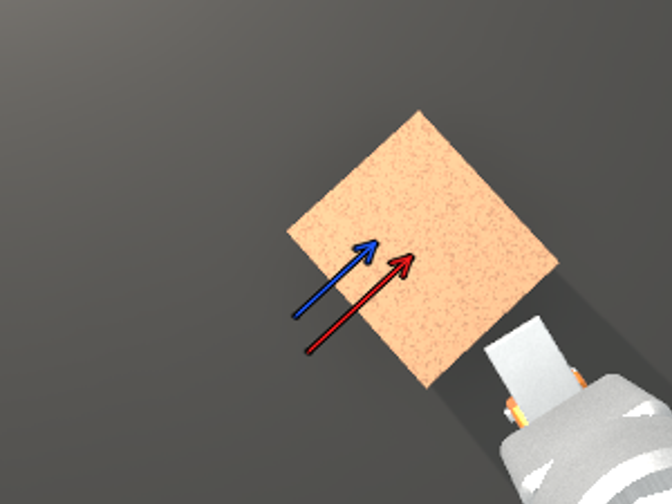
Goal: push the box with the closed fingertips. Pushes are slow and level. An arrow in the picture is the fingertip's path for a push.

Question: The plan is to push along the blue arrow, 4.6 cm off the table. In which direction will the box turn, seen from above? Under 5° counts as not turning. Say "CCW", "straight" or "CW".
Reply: CW
